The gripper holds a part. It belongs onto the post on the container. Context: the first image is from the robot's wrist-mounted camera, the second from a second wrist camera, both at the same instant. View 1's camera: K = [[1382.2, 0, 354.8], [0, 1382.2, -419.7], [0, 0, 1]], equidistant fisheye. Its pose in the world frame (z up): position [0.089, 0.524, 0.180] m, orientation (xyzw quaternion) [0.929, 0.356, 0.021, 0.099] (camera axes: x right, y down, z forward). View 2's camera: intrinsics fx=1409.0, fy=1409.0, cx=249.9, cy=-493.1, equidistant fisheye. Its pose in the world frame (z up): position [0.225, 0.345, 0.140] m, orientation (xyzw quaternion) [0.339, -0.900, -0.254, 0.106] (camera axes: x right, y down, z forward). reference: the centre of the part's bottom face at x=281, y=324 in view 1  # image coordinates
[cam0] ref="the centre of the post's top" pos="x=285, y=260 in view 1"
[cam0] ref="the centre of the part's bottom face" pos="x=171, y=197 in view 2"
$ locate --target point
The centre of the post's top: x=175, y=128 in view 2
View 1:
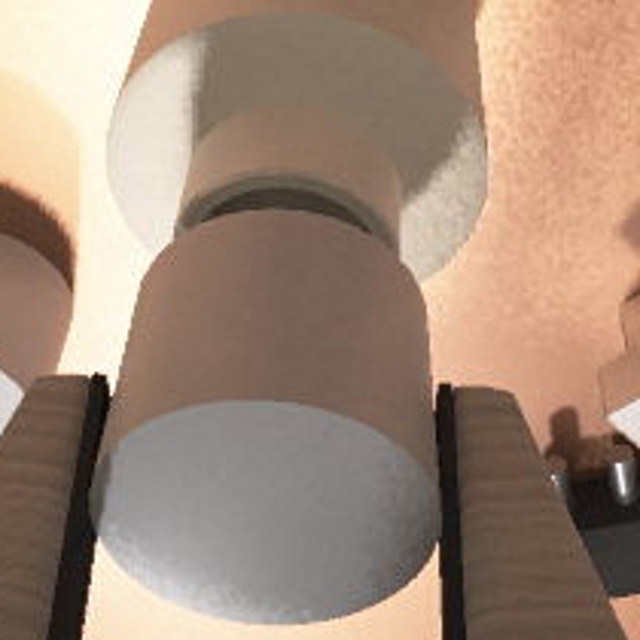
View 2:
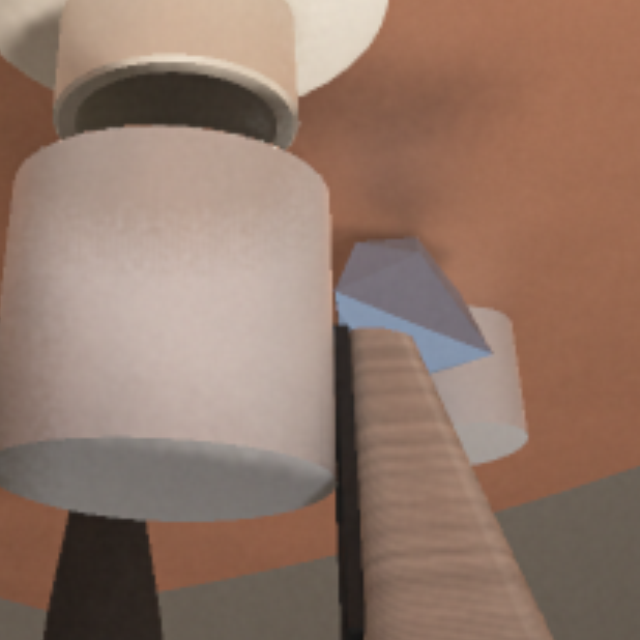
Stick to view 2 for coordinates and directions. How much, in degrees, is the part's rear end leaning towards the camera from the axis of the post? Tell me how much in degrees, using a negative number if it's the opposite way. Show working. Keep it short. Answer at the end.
Leading end at x=171, y=197
20 mm back along its center line: x=163, y=386
If it were straight, that would be at x=168, y=381
The difference has a component of 5.3 px farther from the camera
At about 4.02 px/mm, that's 5.3 / 4.02 = 1.3 mm
Its rear end leans asin(1.3 / 20) = 4° that way, so its leading end points closer to the camera
Final answer: -4
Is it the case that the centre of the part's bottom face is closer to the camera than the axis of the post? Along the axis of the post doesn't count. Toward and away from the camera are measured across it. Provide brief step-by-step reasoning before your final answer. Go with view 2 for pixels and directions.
View 2: leading end at x=171, y=197, post at x=175, y=128
View 1: leading end at x=281, y=324, post at x=285, y=260
Let g be the gap along the axis, d the offset away from view 2's camera, and s the offset to the right in view 2
s ≈ -0.3 mm
In view 2 it looks 7.0 mm out along the axis: 0.84 g + 0.54 d = 7.0
In view 1 it looks 6.9 mm out along the axis: 0.64 g - 0.77 d + 0.05 s = 6.9
Solving: g = 9.2 mm, d = -1.3 mm
Final answer: yes
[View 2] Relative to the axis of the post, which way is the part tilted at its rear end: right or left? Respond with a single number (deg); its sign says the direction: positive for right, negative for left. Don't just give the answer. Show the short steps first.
Leading end at x=171, y=197
20 mm back along its center line: x=163, y=386
If it were straight, that would be at x=168, y=381
The difference has a component of 5.3 px left
At about 11.24 px/mm, that's 5.3 / 11.24 = 0.5 mm
Its rear end leans asin(0.5 / 20) = 1° that way, so its leading end points right
Final answer: -1
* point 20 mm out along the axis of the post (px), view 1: x=269, y=384
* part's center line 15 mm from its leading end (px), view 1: x=273, y=416
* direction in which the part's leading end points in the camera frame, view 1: [0.00, -0.13, 0.99]
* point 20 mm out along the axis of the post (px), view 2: x=173, y=300
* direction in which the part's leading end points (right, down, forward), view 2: [0.01, -0.58, 0.81]
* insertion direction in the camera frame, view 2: [-0.02, -0.53, 0.85]
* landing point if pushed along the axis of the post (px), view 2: x=172, y=121
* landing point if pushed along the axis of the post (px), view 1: x=287, y=269
